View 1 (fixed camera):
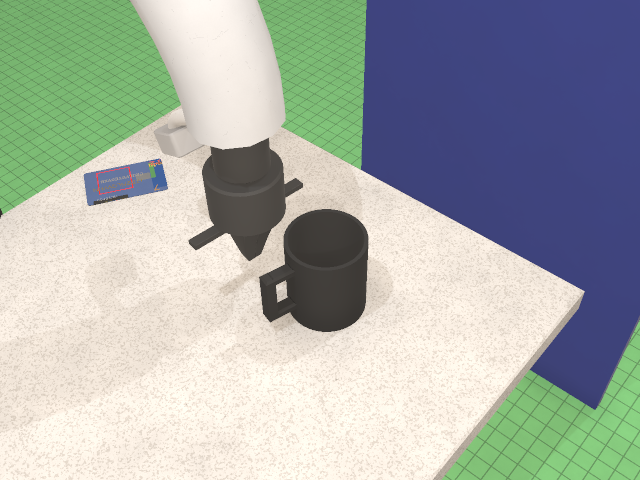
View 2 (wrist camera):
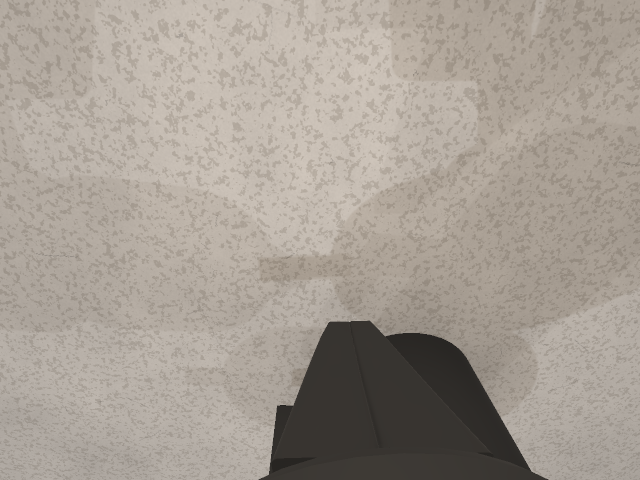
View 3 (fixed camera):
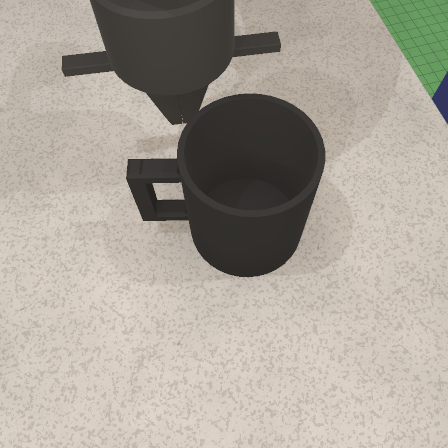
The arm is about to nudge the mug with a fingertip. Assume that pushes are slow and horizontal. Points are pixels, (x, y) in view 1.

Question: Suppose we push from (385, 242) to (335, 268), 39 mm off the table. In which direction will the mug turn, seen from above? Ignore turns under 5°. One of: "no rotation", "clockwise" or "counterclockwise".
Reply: no rotation
